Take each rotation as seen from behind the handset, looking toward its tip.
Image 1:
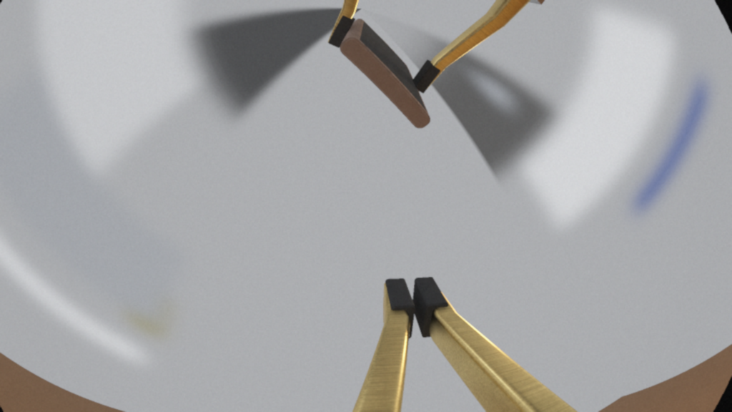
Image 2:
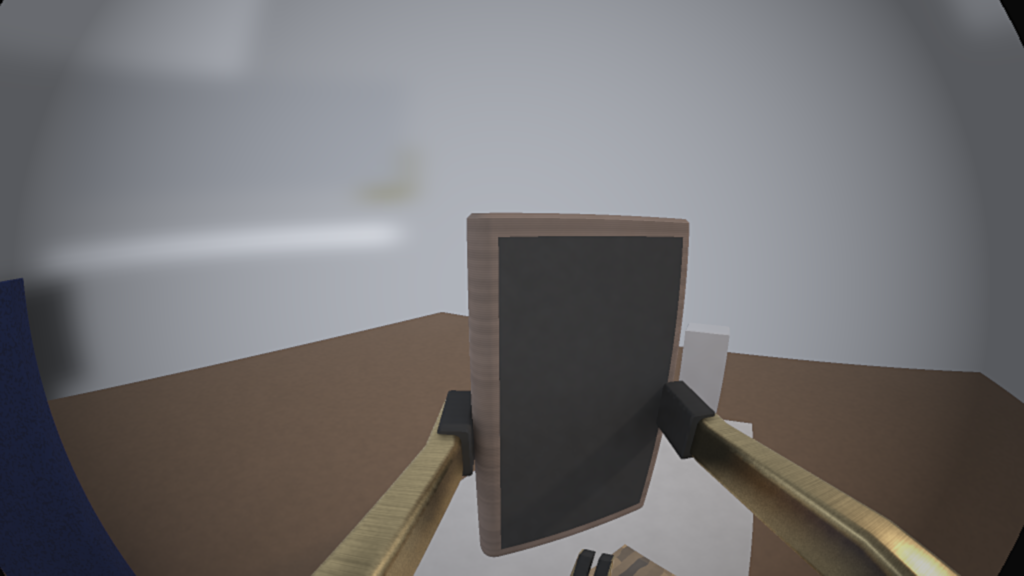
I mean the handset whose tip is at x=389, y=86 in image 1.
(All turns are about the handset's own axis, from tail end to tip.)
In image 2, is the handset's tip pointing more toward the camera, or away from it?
Away
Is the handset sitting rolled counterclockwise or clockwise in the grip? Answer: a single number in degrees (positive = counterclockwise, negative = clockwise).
+18
